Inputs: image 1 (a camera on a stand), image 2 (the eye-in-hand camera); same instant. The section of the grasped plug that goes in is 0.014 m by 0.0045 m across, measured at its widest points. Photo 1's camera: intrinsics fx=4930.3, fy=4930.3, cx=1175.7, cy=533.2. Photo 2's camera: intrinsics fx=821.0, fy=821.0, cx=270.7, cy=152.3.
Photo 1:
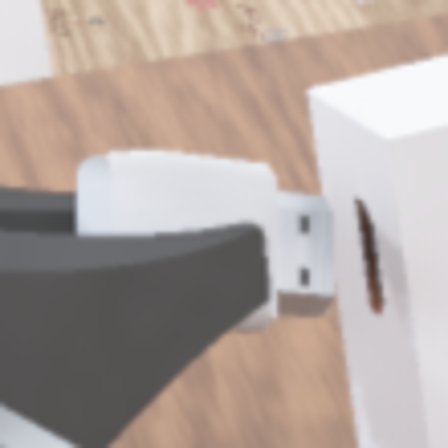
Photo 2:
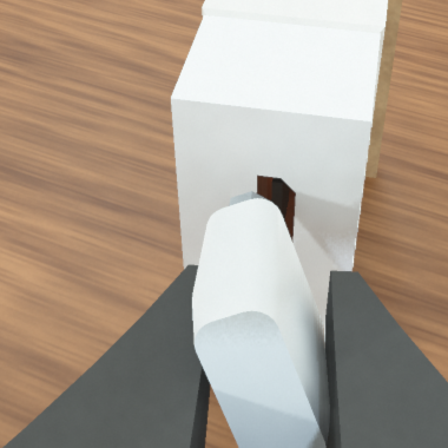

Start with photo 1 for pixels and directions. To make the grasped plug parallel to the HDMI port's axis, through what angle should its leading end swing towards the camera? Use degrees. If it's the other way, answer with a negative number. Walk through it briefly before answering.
If it were straight, the grasped plug would be seen about 71° from end-on
It's seen about 57° from end-on
Its rear end leans 71 - 57 = 14° nearer to the camera, so its leading end points further from the camera
Answer: 14
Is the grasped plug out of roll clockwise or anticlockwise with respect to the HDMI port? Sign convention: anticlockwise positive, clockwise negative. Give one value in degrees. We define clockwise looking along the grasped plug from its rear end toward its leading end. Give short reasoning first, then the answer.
Across its leading end, its midline runs from (324, 197) to (324, 316)
Matched to the HDMI port, that would run from (337, 199) to (312, 314)
So it's rolled about 23° anticlockwise
Answer: 23
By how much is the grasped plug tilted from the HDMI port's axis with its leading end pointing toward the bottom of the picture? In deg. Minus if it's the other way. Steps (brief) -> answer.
Leading end at (324, 256)
30 mm back along its center line: (98, 231)
If it were straight, that would be at (81, 320)
The difference has a component of 81.3 px toward the top of the picture
At about 8.88 px/mm, that's 81.3 / 8.88 = 9.2 mm
Its rear end leans asin(9.2 / 30) = 18° that way, so its leading end points toward the bottom of the picture
Answer: 18
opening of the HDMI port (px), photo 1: (370, 258)
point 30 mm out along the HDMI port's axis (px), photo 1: (130, 322)
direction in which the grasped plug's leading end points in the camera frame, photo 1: [0.73, 0.06, 0.68]
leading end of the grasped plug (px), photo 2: (268, 241)
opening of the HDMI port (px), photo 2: (275, 218)
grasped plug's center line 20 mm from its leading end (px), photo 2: (264, 331)
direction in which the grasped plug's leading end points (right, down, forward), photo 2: [0.01, -0.34, 0.94]
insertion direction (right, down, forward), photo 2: [0.16, -0.66, 0.74]
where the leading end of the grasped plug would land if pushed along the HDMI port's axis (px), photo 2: (275, 209)
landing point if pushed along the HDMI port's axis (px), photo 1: (368, 245)
